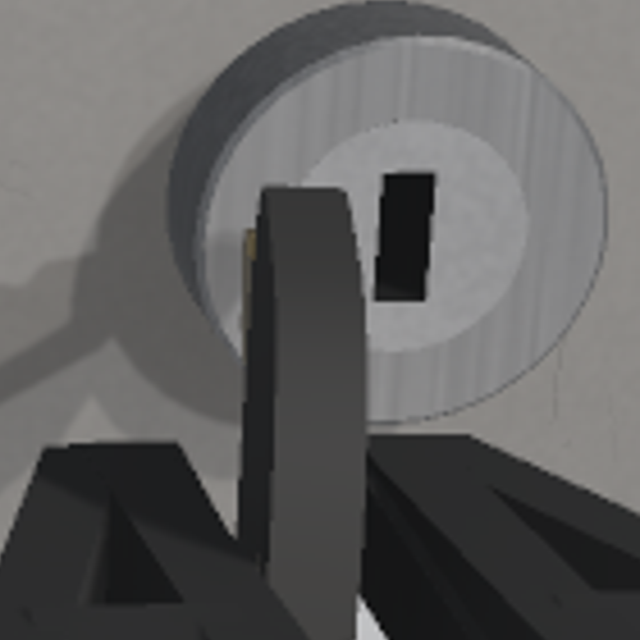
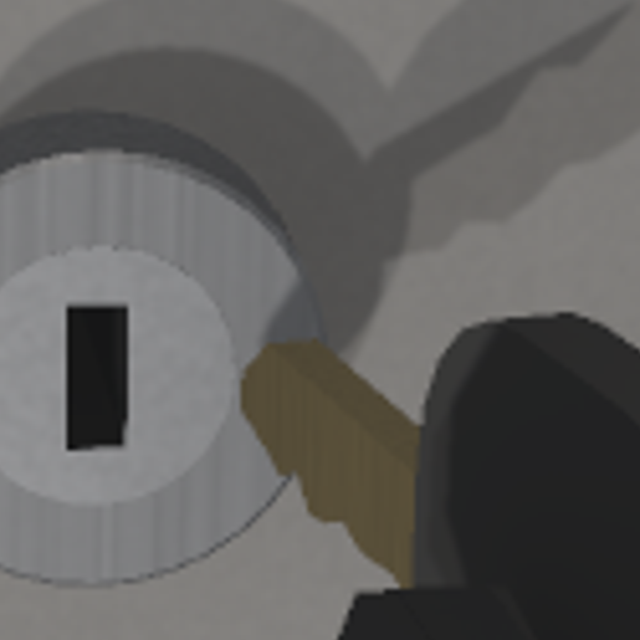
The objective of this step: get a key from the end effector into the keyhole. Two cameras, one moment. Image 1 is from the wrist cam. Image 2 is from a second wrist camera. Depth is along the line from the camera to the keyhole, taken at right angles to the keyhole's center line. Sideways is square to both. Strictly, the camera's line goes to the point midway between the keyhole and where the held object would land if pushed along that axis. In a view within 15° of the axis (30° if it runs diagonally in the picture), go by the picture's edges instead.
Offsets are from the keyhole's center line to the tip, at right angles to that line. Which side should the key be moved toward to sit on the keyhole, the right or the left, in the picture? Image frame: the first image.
right
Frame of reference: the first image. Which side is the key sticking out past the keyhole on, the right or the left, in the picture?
left
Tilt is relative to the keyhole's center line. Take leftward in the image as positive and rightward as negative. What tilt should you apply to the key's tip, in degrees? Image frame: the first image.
12°
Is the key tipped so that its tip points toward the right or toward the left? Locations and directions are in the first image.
Its tip points toward the right.
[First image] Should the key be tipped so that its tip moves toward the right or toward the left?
Its tip should move toward the left.
